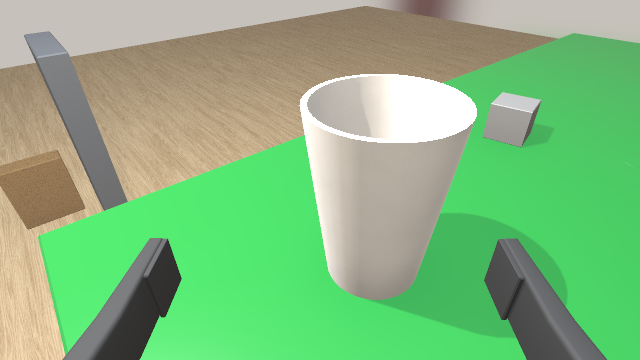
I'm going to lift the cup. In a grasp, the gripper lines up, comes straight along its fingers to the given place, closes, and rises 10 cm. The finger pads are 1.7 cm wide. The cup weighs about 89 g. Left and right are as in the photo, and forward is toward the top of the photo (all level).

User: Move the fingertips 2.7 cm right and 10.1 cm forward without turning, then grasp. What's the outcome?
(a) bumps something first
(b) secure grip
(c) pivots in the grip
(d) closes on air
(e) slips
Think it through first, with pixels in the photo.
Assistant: Open fingertips: (290, 115) and (468, 114)
Their height above the table: 10.6 cm
Way in: clear.
The fingers overlap it by 4.7 cm from their tips.
Width at the pads: 8.4 cm
Once gripped, the pads press on it about 5° from head-on.
Weight: about 89 g
Center of mass: (377, 197)
The pads can hold that.
Answer: b

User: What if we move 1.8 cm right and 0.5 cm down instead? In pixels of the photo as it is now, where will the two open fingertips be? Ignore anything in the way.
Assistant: (236, 270) and (544, 271)

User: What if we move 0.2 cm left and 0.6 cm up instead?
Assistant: (165, 244) and (490, 245)

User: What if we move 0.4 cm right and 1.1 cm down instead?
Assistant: (197, 283) and (495, 284)

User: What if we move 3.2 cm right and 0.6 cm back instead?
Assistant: (280, 273) and (615, 275)

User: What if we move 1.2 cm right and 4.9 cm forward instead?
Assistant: (244, 169) and (474, 168)

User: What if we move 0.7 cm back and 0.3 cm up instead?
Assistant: (165, 269) and (502, 270)

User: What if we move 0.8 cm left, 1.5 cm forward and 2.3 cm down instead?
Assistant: (183, 272) and (438, 273)
